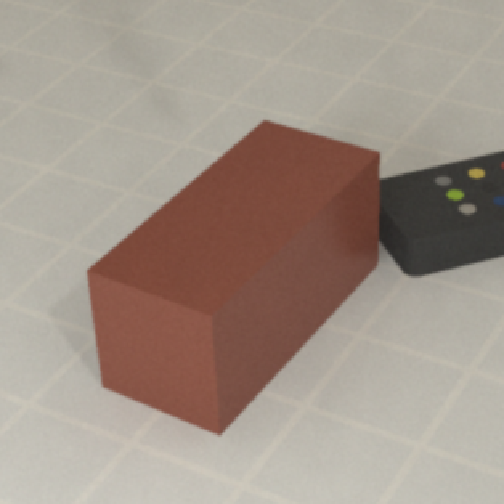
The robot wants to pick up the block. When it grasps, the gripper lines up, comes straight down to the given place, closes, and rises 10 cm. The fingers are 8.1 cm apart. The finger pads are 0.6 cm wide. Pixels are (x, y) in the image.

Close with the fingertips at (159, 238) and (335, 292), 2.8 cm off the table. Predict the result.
It's held firmly, and lifts cleanly.
